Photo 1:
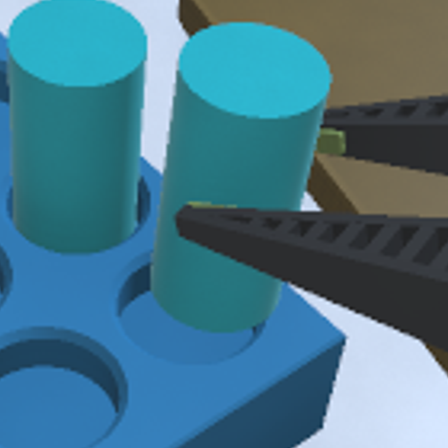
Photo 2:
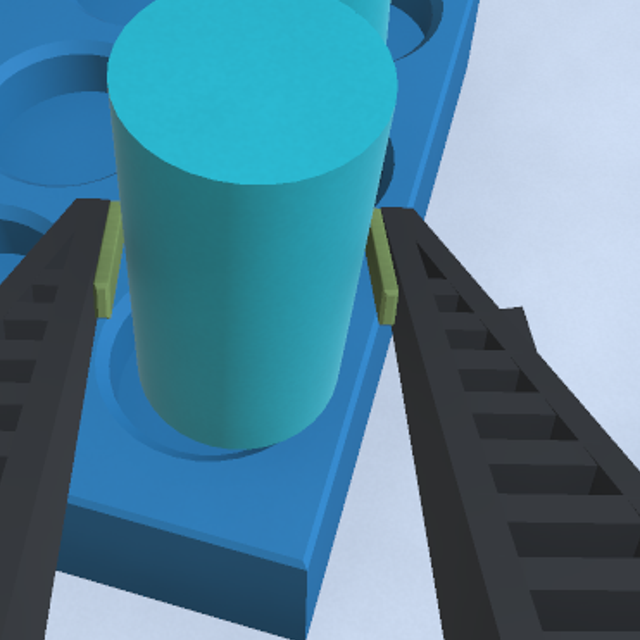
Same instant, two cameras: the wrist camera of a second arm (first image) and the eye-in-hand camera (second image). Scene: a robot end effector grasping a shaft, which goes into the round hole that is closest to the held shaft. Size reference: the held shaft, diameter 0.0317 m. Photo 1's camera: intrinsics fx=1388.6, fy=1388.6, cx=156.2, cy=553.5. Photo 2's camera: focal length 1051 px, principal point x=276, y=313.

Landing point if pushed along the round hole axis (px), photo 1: x=212, y=300
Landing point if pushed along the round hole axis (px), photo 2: x=240, y=375
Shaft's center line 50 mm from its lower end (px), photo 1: x=246, y=112
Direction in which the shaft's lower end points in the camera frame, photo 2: [-0.06, 0.55, 0.84]
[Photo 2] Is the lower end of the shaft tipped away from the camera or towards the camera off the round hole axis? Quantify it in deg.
Away, 1°
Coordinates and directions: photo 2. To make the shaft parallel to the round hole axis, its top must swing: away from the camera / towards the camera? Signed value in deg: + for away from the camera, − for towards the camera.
1
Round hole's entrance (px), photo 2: x=214, y=353
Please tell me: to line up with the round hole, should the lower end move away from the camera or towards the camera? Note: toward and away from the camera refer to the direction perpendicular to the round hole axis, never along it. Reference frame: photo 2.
Away
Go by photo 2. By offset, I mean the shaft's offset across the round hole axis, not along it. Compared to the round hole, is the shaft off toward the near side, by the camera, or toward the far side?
Toward the near side, 4.7 mm.
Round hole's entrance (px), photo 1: x=188, y=303
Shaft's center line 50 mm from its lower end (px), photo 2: x=249, y=141
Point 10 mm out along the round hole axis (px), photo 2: x=209, y=320
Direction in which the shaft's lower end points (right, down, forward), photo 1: [-0.10, 0.57, 0.81]
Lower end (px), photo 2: x=238, y=358
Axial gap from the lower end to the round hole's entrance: 5.4 mm
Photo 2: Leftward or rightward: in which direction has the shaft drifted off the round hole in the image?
Rightward
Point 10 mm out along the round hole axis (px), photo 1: x=191, y=274
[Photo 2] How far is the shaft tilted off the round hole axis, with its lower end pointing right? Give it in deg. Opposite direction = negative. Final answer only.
-4
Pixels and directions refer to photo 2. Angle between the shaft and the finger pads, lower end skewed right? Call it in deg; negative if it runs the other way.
0
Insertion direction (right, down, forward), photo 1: [-0.06, 0.53, 0.85]
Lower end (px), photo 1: x=214, y=285
